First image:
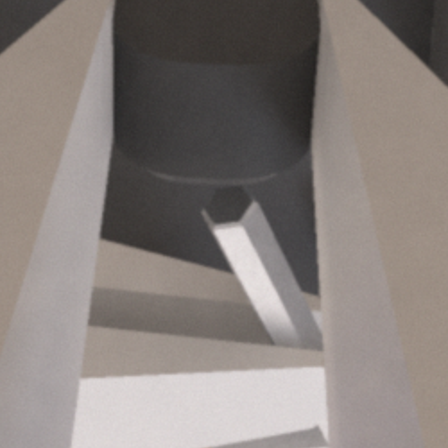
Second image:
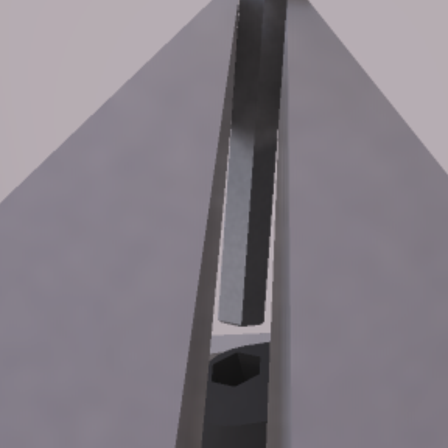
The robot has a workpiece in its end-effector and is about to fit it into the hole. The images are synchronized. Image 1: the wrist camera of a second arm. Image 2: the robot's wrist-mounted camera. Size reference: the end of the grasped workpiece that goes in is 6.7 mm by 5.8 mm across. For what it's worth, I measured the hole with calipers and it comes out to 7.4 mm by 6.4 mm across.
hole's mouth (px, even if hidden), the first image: (241, 157)
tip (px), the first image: (228, 205)

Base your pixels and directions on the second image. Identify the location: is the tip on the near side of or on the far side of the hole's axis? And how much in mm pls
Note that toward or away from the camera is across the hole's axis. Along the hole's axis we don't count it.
1.6 mm to the near side

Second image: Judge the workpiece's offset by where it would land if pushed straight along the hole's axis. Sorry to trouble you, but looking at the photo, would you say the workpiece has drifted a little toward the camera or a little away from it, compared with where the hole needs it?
toward
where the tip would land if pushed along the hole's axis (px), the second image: (253, 371)
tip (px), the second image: (240, 320)
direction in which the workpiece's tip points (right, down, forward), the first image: [-0.32, -0.60, -0.73]
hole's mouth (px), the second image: (236, 369)

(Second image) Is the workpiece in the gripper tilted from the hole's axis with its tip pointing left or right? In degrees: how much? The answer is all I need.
18.2 deg left

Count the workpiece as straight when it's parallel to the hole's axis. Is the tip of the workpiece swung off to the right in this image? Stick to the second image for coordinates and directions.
No.
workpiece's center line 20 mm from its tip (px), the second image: (251, 164)

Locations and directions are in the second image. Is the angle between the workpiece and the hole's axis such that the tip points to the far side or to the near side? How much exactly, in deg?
17.2 deg to the near side
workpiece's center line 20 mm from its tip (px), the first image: (278, 303)
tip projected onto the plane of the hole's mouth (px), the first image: (231, 144)
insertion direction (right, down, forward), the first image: [0.02, -0.81, -0.58]
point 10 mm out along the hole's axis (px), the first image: (238, 232)
